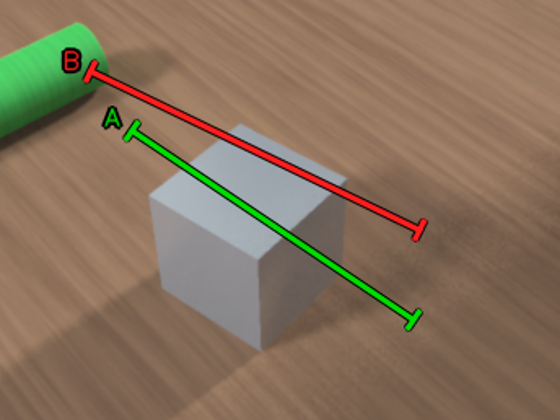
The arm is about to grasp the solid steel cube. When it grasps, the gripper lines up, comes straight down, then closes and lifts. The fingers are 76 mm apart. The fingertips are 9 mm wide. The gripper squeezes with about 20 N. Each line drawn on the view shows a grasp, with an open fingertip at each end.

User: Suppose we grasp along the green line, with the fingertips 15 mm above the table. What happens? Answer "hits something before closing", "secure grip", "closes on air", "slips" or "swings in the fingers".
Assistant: secure grip
